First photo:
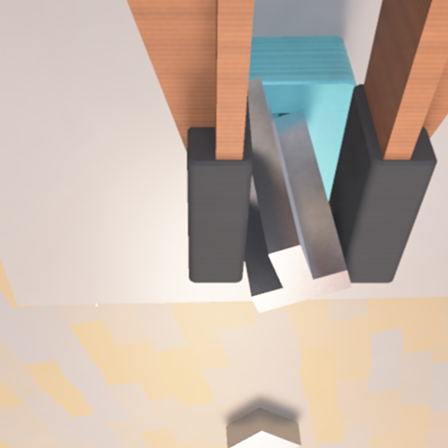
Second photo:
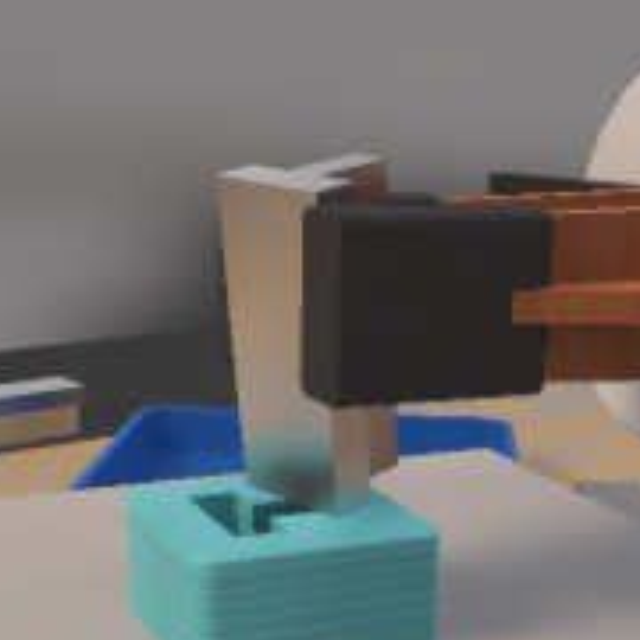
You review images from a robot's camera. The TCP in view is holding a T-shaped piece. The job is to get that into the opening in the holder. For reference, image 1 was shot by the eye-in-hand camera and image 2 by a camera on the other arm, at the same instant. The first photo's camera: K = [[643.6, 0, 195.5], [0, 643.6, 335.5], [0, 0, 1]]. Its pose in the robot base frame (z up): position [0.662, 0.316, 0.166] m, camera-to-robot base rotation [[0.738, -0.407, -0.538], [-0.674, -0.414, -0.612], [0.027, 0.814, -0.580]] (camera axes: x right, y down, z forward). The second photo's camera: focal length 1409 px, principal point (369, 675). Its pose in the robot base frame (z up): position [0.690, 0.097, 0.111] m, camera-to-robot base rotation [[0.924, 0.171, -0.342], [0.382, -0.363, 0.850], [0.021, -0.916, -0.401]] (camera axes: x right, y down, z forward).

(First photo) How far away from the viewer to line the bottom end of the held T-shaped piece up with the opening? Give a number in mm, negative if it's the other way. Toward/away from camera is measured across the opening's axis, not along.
10.0

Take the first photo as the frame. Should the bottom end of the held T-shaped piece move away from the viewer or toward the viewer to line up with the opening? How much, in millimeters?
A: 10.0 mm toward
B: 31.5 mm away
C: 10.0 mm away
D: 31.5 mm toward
C

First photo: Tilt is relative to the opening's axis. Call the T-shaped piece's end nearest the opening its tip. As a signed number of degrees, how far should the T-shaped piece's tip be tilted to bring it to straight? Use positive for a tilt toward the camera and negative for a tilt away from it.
-8°

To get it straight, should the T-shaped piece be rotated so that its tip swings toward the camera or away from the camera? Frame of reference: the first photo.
Away from the camera

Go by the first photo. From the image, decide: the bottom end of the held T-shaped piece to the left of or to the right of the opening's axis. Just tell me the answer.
left

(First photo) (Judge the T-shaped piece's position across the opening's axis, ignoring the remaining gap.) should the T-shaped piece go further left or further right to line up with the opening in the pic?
further right

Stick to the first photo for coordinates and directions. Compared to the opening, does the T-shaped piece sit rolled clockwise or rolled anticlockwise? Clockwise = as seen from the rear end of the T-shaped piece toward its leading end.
anticlockwise

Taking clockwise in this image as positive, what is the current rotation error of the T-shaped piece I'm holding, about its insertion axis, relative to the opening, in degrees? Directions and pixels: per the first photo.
-20°
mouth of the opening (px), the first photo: (271, 149)
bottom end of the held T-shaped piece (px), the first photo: (258, 113)
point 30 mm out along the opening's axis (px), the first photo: (287, 261)
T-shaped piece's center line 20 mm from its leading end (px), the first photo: (277, 196)
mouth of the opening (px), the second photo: (277, 508)
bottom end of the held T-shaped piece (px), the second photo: (338, 480)
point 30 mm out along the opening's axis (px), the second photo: (275, 246)
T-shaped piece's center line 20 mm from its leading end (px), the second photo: (328, 319)
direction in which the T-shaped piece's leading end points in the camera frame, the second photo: [0.05, 0.86, 0.52]
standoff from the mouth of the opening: 1.6 mm
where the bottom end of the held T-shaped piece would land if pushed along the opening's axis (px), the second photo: (338, 493)
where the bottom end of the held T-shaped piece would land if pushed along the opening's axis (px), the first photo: (257, 108)

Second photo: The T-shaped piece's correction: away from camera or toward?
Toward the camera.

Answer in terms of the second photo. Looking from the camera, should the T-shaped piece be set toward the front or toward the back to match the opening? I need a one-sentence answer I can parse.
It should be set toward the front.
